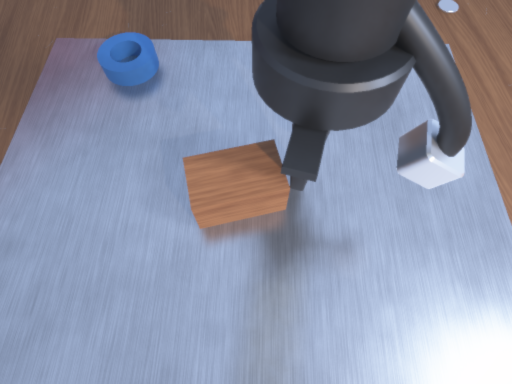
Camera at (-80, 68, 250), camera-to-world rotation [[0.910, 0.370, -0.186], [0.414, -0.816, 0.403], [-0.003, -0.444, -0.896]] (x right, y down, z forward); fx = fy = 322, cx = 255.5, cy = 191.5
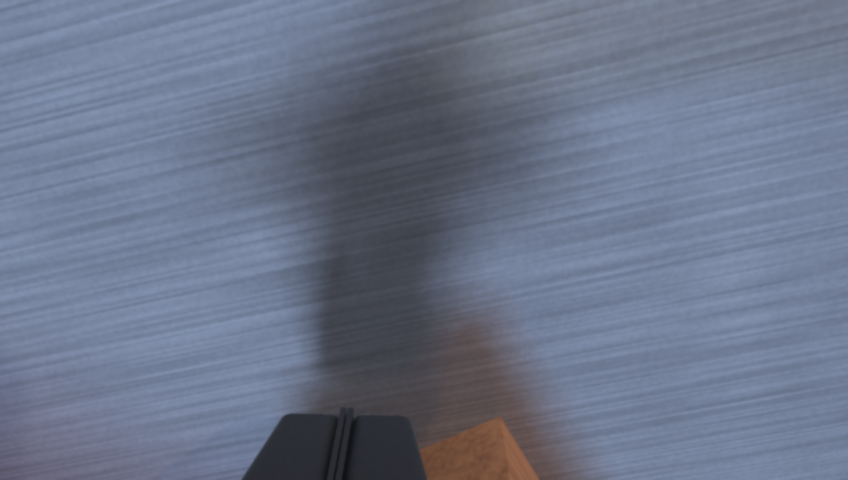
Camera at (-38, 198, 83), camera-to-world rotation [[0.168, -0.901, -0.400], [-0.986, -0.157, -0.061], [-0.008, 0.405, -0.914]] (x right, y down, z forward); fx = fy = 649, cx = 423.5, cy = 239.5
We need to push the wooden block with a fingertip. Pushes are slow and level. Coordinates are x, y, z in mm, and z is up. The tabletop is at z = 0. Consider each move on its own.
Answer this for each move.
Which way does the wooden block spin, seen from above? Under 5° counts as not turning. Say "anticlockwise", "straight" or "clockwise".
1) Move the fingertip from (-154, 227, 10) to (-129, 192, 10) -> clockwise
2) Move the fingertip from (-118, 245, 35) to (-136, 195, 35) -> straight
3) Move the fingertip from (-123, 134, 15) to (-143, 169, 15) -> straight
